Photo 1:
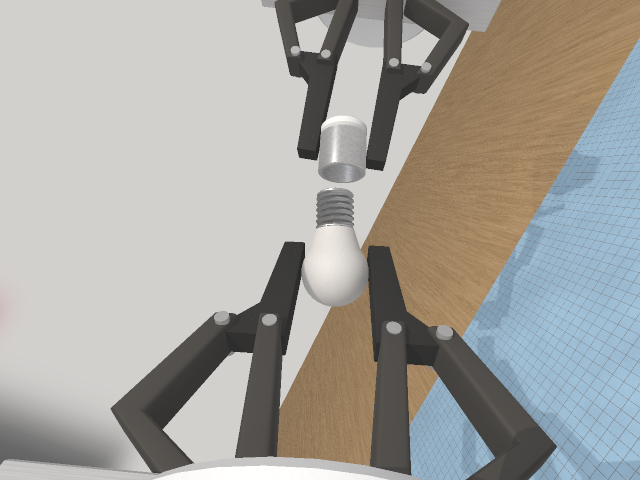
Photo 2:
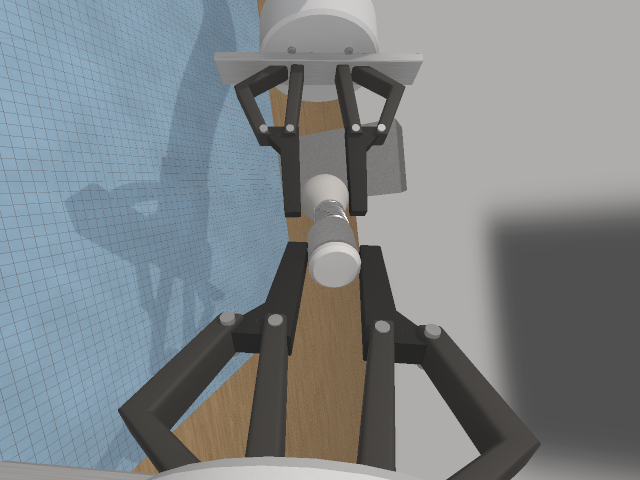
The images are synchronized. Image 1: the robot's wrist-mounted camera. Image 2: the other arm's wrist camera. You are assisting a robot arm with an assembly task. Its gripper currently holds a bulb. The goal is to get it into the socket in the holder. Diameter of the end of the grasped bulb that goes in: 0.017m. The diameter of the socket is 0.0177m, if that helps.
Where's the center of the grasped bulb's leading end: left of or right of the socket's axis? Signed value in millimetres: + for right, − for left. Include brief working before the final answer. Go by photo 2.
Leading end at [333, 230], socket at [330, 237]
Gap along the axis ≈ 9.4 mm
Pushed straight in, it lands at [335, 240]
Its miss has a component of 4.7 px right
Scale that way ≈ 2.17 px/mm
Offset = 4.7 / 2.17 = 2.2 mm
Answer: 2.2
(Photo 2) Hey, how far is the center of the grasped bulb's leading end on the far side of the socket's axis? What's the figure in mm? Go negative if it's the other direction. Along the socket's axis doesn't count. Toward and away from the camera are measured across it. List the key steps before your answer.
Photo 2: leading end at [333, 230], socket at [330, 237]
Photo 1: leading end at [335, 194], socket at [341, 173]
Let g be the gap along the axis, d the offset away from photo 2's camera, and s the offset to the right in photo 2
s ≈ 2.2 mm
In photo 2 it looks 3.4 mm out along the axis: 0.54 g - 0.84 d + 0.01 s = 3.4
In photo 1 it looks 9.2 mm out along the axis: 0.9 g + 0.42 d - 0.07 s = 9.2
Solving: g = 9.4 mm, d = 2.0 mm
Answer: 2.0
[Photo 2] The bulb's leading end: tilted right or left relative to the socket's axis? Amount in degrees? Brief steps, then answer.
Leading end at [333, 230]
30 mm back along its center line: [325, 202]
If it were straight, that would be at [328, 203]
The difference has a component of 2.6 px left
At about 1.77 px/mm, that's 2.6 / 1.77 = 1.5 mm
Its back end leans asin(1.5 / 30) = 3° that way, so its leading end points right
Answer: Right, 3 deg
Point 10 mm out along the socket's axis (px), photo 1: [340, 194]
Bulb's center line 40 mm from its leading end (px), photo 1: [334, 284]
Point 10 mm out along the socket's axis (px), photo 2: [328, 226]
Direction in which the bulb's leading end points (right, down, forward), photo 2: [0.11, 0.54, -0.83]
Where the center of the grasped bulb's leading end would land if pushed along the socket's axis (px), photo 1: [336, 175]
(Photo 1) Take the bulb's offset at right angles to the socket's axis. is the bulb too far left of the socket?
yes
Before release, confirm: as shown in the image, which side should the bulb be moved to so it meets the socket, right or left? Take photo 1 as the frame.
Right
